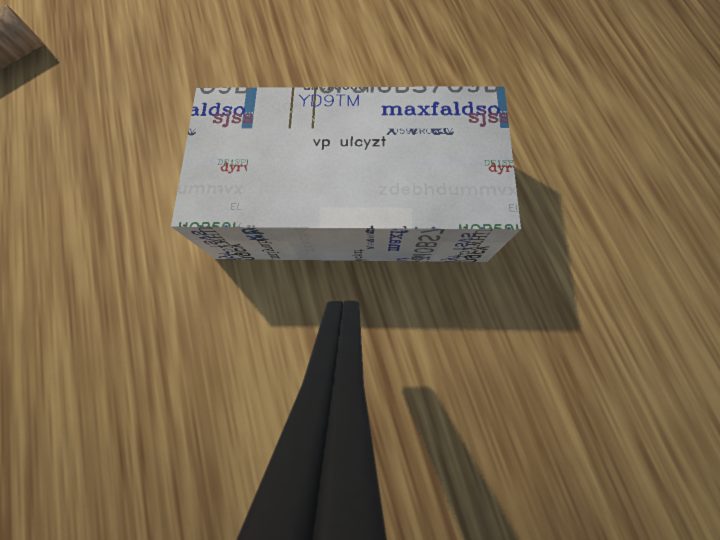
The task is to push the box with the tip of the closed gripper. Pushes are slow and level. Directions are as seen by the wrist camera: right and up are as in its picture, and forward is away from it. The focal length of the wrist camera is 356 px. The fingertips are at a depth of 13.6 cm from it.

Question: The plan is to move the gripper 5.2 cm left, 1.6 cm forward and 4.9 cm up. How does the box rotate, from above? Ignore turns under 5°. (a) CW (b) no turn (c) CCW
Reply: a

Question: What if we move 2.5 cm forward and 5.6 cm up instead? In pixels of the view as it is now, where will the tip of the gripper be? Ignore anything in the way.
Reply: (345, 176)
